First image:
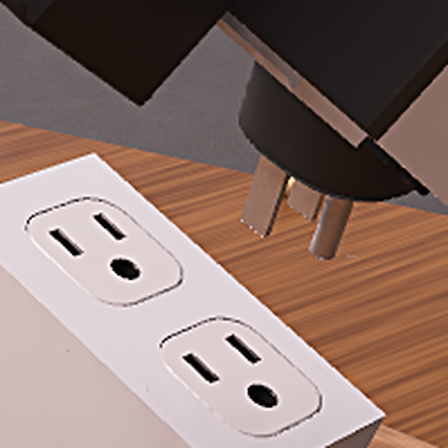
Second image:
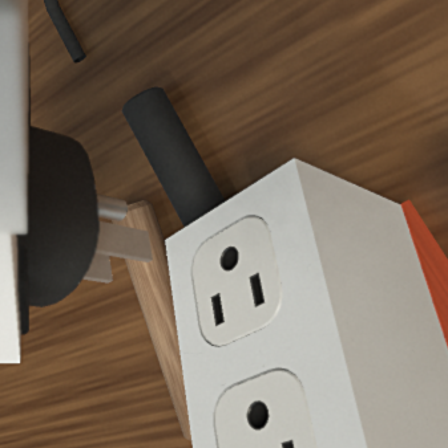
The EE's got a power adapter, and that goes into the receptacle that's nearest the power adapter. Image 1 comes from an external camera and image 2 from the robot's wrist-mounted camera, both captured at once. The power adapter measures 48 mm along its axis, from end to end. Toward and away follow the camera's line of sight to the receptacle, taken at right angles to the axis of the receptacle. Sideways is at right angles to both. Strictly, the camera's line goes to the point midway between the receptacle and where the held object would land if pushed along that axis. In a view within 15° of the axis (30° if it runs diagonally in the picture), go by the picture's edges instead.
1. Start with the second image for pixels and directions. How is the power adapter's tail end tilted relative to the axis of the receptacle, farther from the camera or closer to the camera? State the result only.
Closer
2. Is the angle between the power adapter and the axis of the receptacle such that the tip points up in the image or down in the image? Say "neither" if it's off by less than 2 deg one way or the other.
Up
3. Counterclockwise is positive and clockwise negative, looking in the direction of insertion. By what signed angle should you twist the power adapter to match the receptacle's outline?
+3°
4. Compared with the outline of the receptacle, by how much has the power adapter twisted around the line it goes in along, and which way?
Clockwise, 3°.
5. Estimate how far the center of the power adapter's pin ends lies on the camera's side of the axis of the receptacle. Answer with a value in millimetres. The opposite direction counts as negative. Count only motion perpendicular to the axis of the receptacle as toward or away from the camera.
4.0
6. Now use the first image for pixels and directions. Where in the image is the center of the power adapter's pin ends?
(297, 236)
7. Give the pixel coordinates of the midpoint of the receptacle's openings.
(241, 375)
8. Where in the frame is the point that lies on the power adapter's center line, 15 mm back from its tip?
(322, 167)
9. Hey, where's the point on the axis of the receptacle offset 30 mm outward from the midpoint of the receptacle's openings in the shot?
(301, 259)
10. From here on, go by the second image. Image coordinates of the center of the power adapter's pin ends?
(125, 235)
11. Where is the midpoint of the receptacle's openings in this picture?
(233, 280)
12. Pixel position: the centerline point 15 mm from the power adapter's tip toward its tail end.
(69, 224)
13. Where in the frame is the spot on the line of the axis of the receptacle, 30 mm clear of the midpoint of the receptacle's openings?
(136, 250)
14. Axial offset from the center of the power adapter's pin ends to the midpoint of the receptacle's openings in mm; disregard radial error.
36.8 mm
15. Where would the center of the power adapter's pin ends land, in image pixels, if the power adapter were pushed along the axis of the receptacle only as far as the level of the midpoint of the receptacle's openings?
(247, 274)
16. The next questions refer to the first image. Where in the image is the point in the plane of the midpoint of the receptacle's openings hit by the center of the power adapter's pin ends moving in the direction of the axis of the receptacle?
(224, 381)
